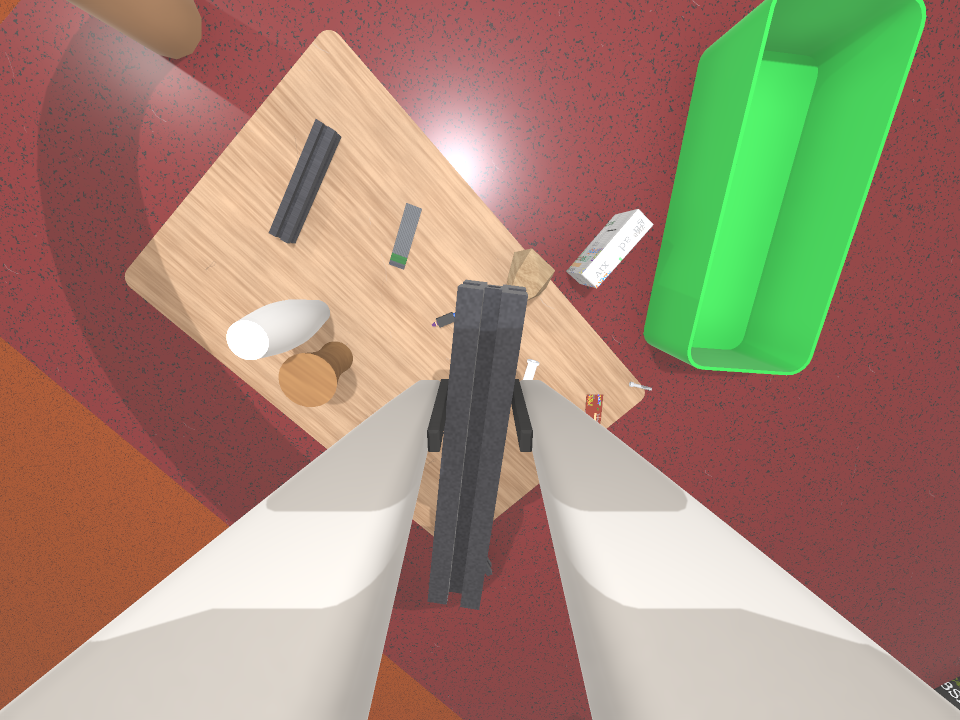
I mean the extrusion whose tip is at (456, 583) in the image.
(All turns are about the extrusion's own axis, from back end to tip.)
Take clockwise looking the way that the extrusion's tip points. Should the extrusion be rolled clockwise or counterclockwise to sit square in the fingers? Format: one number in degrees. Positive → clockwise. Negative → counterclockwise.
-5

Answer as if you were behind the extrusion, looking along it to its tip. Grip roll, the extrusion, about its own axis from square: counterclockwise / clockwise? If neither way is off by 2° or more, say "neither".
Clockwise

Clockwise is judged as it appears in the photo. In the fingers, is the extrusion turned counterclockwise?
No
